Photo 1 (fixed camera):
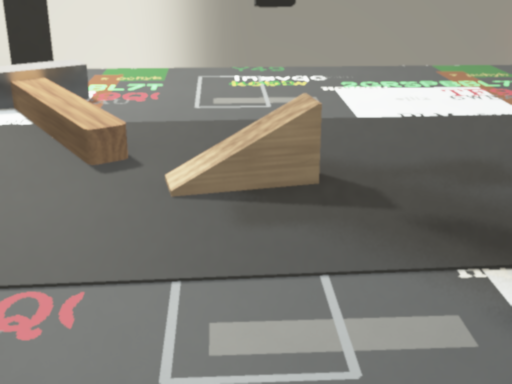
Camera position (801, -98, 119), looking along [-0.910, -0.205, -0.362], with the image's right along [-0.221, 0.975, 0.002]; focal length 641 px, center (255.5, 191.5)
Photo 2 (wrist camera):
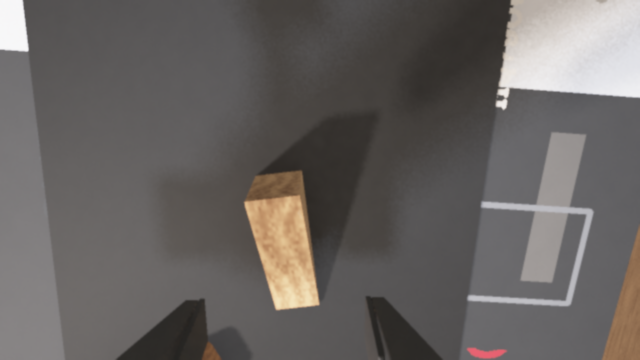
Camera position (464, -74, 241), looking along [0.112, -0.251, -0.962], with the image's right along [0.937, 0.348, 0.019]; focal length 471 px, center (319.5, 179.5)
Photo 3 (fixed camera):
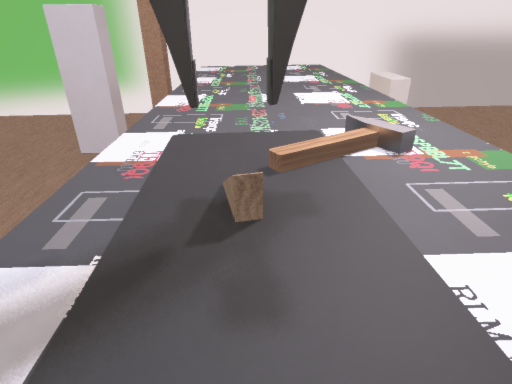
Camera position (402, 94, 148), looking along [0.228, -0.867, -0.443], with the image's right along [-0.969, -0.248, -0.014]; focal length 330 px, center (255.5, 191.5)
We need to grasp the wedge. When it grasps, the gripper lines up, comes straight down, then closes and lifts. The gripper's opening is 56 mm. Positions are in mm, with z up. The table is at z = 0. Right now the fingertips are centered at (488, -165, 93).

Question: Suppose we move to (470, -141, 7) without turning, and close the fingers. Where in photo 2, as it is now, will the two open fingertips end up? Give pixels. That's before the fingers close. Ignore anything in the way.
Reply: (221, 175) and (331, 174)

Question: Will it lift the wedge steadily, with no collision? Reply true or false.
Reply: true

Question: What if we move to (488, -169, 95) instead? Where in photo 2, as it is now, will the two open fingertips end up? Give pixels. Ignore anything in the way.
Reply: (202, 331) and (360, 329)
